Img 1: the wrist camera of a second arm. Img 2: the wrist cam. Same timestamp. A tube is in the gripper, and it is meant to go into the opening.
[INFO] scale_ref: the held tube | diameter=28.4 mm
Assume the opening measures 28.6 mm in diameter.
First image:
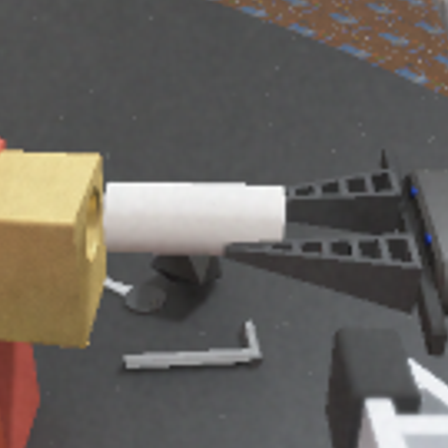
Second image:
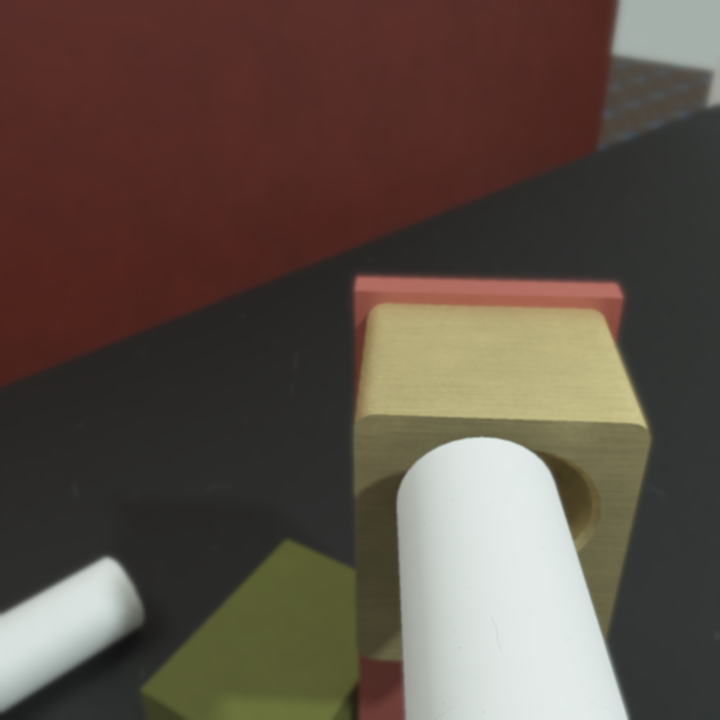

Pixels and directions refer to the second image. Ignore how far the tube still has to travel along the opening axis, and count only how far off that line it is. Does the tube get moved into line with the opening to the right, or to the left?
right

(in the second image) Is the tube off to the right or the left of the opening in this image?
The left

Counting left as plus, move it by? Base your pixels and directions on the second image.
-7.4 mm

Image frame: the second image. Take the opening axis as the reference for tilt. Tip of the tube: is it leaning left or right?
Left.

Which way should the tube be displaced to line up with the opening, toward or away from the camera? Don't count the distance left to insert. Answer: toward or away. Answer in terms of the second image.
away

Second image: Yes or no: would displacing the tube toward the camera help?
No

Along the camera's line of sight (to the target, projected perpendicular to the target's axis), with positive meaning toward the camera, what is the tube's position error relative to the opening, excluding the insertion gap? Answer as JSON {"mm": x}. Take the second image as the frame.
{"mm": 11.4}
